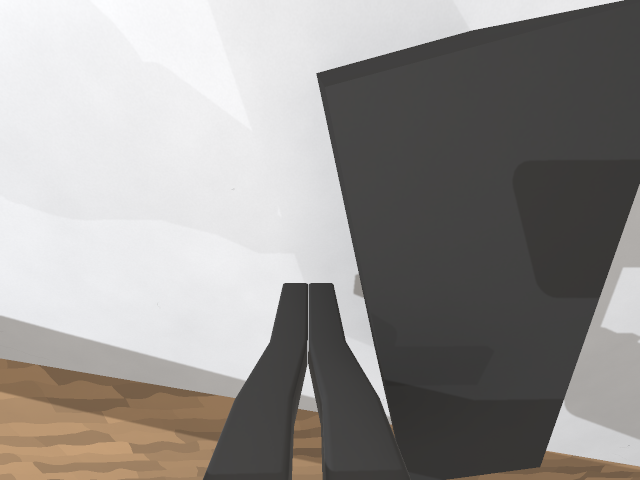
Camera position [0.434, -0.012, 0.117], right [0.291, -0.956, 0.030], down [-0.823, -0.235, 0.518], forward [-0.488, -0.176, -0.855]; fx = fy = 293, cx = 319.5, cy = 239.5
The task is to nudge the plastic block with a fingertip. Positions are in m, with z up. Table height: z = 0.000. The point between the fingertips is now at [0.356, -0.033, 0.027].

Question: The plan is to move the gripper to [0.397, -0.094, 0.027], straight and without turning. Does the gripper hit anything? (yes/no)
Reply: yes

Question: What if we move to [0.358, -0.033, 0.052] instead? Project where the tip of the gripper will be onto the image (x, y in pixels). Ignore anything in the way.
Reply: [309, 344]

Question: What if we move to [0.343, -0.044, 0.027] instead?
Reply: [324, 322]

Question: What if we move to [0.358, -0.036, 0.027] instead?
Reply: [315, 294]
